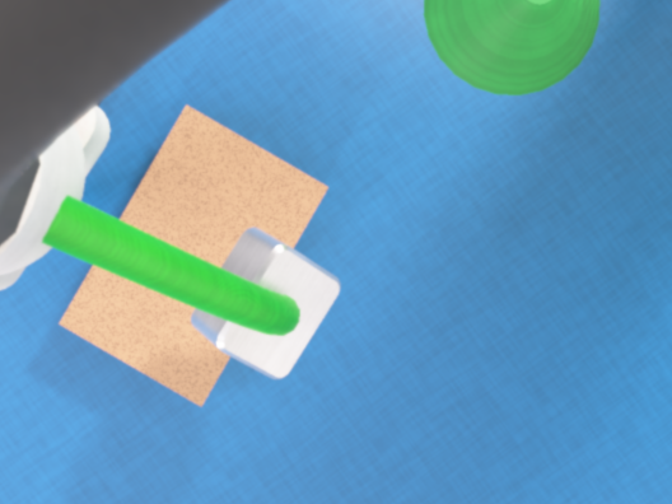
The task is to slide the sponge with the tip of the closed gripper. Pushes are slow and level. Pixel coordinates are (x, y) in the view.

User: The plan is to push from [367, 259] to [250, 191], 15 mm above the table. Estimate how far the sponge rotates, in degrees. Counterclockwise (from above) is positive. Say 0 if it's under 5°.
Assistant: 21
